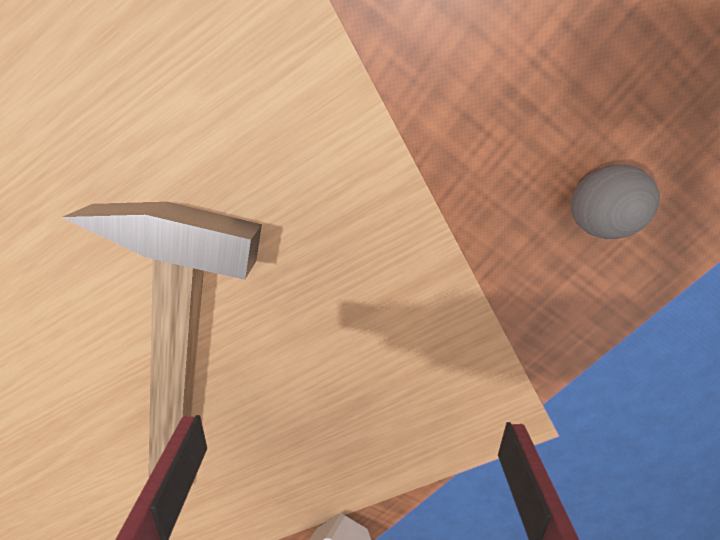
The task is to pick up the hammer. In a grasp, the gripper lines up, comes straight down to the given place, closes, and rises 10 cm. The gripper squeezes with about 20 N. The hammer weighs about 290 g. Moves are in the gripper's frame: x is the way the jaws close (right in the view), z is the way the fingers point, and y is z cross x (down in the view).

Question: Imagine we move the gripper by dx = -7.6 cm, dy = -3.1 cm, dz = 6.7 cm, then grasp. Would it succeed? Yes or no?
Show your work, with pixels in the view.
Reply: Open fingertips: (87, 267) and (308, 272)
Their height above the table: 2.6 cm
Way in: clear.
Between the pads: nothing. They close 0.4 cm short of it.
Answer: No

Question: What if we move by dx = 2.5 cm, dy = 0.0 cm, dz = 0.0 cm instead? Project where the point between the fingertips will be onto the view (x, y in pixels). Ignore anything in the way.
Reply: (423, 436)

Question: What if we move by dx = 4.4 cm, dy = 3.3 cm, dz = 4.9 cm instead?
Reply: (440, 404)

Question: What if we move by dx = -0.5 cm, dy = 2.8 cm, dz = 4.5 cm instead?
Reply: (343, 399)

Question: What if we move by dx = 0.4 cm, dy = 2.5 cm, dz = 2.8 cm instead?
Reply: (363, 424)
